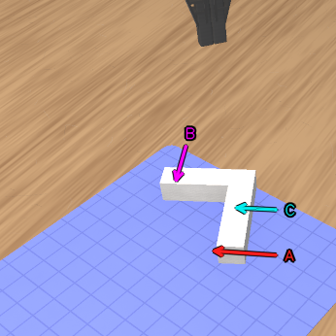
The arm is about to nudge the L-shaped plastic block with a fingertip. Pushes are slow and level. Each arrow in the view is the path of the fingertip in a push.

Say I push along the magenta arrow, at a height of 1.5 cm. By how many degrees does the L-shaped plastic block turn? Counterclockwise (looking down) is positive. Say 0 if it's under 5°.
15
